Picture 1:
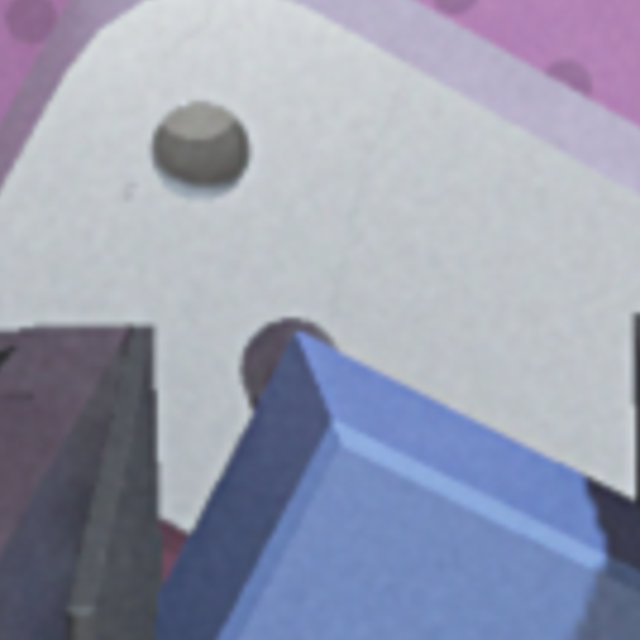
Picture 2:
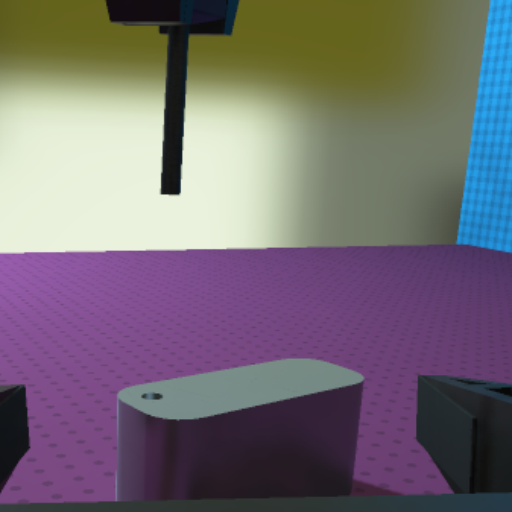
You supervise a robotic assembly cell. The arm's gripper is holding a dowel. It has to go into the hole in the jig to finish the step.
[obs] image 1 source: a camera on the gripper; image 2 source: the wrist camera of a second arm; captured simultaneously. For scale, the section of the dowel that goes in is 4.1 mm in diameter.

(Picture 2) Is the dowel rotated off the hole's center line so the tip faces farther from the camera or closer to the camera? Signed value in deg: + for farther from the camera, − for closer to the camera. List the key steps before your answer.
If it were straight, the dowel would be seen about 86° from end-on
It's seen about 89° from end-on
Its rear end leans 89 - 86 = 3° farther from the camera, so its tip points closer to the camera
=> -3

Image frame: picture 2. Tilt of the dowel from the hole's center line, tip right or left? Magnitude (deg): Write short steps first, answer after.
Tip at (170, 194)
30 mm back along its center line: (178, 39)
If it were straight, that would be at (174, 37)
The difference has a component of 3.5 px right
At about 5.08 px/mm, that's 3.5 / 5.08 = 0.7 mm
Its rear end leans asin(0.7 / 30) = 1° that way, so its tip points left
=> Left, 1 degree

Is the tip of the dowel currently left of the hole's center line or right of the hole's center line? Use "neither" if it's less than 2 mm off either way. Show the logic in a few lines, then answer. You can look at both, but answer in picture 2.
Tip at (170, 194), hole at (152, 396)
Gap along the axis ≈ 43.5 mm
Pushed straight in, it lands at (164, 393)
Its miss has a component of 12.2 px right
Scale that way ≈ 4.49 px/mm
Offset = 12.2 / 4.49 = 2.7 mm
=> Right
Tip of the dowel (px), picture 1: (290, 368)
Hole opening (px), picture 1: (200, 151)
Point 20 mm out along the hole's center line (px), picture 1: (205, 226)
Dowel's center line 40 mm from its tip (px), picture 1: (393, 625)
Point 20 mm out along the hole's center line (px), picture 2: (154, 307)
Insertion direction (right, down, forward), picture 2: [-0.05, 0.95, 0.30]
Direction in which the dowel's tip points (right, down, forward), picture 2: [-0.07, 0.97, 0.25]
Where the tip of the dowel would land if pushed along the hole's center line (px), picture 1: (265, 180)
